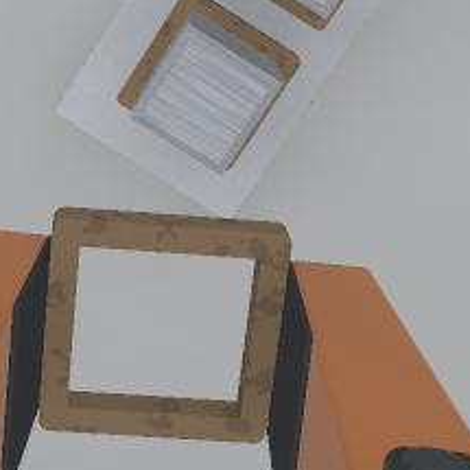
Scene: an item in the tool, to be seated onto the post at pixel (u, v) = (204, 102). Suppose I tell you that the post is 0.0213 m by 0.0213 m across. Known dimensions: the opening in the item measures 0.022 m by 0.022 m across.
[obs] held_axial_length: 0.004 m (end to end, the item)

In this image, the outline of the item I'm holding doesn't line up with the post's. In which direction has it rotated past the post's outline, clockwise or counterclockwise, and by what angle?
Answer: Counterclockwise, 26.9°.
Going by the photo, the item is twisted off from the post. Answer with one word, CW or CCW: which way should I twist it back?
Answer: CW
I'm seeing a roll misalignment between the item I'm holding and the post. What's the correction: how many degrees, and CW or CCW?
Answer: 26.9° CW
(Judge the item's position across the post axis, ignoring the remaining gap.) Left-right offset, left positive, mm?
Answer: 4 mm
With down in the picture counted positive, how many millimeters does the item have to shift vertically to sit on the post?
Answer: -16 mm
